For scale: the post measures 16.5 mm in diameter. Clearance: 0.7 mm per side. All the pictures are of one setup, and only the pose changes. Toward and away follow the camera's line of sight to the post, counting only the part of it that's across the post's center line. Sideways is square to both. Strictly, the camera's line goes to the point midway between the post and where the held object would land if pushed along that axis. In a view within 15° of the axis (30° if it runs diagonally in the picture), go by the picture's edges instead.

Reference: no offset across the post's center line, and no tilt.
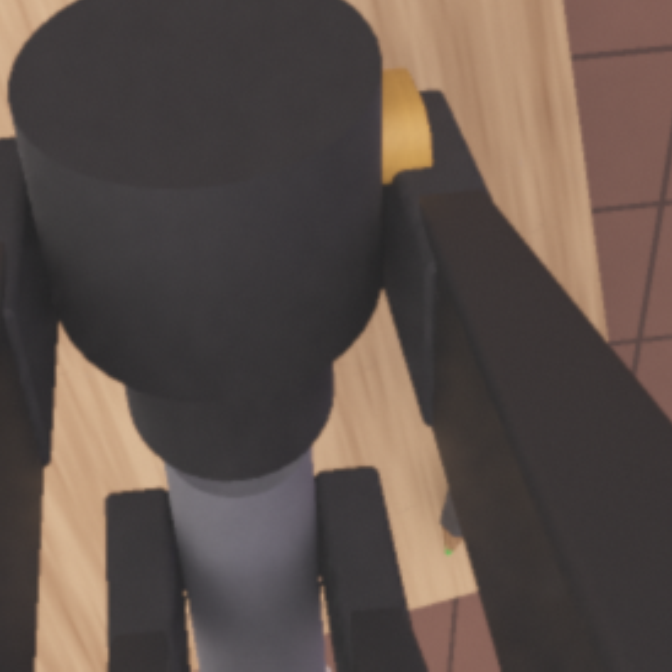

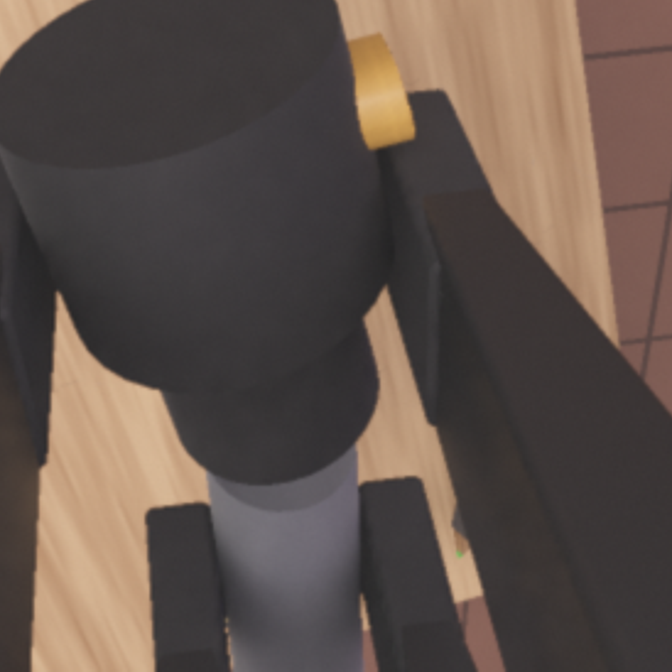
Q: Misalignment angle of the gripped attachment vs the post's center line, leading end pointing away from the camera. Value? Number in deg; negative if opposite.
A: -4.5

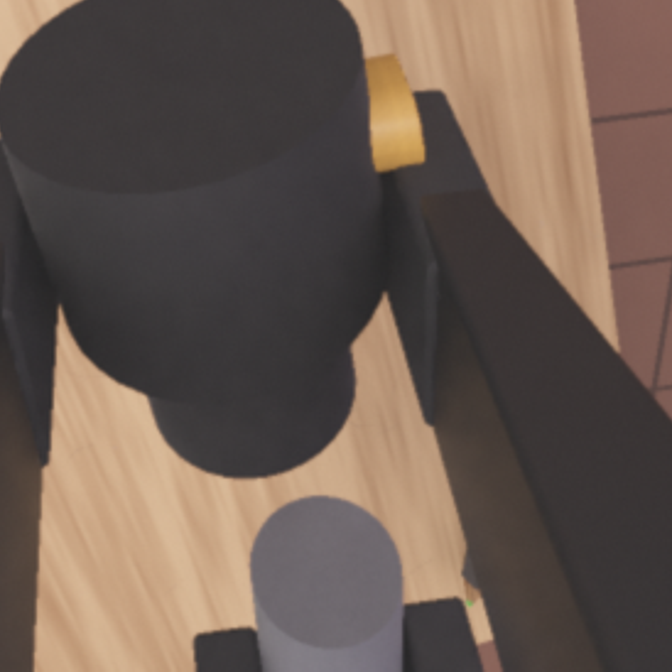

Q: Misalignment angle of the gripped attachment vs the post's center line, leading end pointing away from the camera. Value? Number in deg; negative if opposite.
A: 0.2

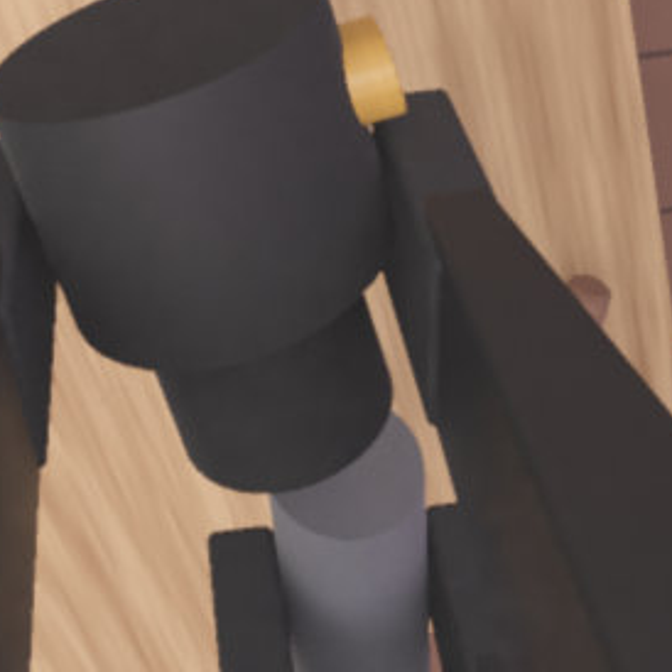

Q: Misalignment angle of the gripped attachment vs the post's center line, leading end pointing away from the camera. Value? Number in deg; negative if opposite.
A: -12.9

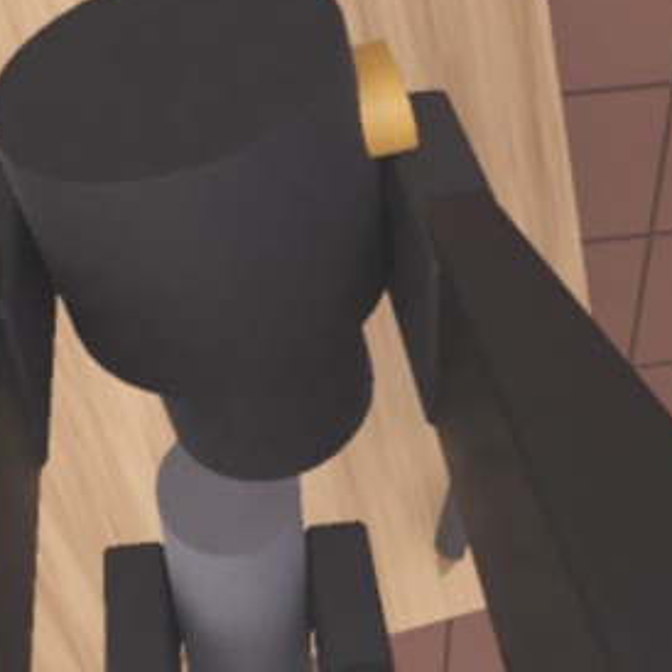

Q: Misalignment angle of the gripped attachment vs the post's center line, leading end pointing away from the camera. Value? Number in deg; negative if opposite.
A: -2.6

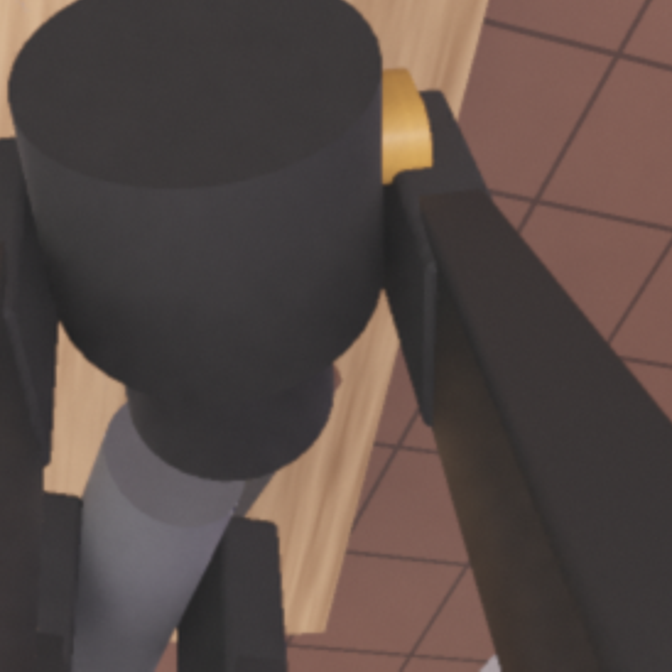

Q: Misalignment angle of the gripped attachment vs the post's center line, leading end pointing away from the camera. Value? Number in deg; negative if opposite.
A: 9.1

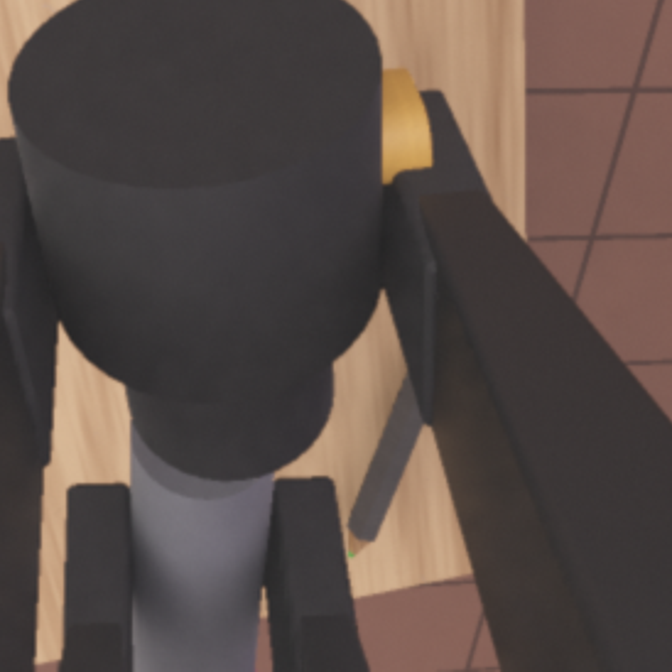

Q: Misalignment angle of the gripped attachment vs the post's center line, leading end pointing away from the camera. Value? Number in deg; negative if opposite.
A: -0.1

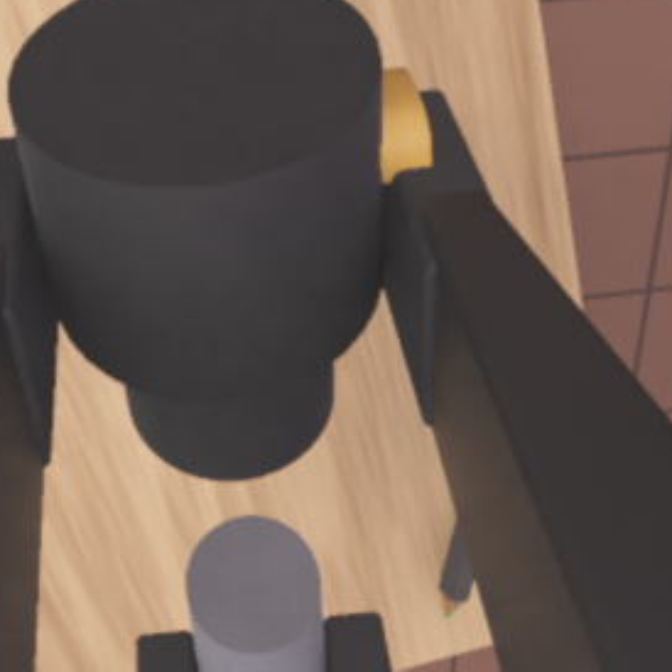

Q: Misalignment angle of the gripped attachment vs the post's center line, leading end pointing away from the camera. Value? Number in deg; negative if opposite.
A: -0.1
